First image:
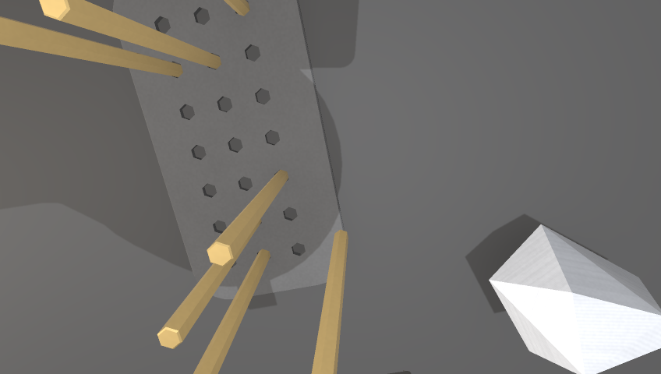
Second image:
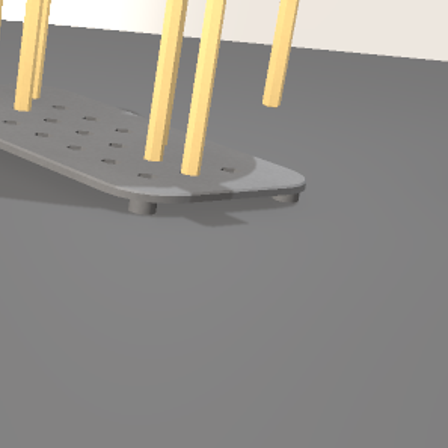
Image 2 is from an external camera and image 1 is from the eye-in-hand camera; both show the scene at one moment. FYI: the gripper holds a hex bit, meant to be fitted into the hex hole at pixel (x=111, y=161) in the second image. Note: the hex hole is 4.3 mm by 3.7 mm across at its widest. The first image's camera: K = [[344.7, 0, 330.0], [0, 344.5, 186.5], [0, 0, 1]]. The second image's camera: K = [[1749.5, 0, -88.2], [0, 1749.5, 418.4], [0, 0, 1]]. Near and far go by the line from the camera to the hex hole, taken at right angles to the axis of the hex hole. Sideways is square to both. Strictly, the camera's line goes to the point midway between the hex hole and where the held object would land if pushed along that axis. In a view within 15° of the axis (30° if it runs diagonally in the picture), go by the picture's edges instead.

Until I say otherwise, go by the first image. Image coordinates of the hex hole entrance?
[219, 226]
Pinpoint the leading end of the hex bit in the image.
[341, 235]
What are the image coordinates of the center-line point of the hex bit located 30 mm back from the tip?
[331, 319]
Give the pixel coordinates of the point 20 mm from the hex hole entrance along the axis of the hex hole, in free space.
[190, 256]
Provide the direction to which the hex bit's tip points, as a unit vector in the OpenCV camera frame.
[0.09, -0.35, 0.93]
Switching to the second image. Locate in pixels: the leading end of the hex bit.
[271, 105]
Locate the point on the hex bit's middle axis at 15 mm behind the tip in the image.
[284, 30]
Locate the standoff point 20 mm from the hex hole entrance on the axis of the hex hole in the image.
[125, 56]
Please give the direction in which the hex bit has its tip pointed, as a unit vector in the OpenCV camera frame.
[-0.07, 0.86, 0.50]
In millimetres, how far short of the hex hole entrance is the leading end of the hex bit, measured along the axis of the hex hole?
10.9 mm
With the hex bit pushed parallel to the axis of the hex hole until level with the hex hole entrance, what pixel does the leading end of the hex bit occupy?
[261, 159]
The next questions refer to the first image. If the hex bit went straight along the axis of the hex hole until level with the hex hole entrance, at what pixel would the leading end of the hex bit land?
[341, 221]
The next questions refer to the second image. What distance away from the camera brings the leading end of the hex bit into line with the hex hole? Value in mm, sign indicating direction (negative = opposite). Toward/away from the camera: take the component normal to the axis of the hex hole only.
-19.7
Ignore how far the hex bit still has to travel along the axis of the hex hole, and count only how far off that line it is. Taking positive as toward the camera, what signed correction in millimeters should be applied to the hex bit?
+19.7 mm
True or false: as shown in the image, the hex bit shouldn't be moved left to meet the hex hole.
False
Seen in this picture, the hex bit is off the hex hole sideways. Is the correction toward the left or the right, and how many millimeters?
Toward the left, 28.6 mm
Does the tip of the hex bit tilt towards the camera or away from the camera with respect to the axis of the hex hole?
Away
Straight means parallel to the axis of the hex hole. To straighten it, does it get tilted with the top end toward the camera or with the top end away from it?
Top away
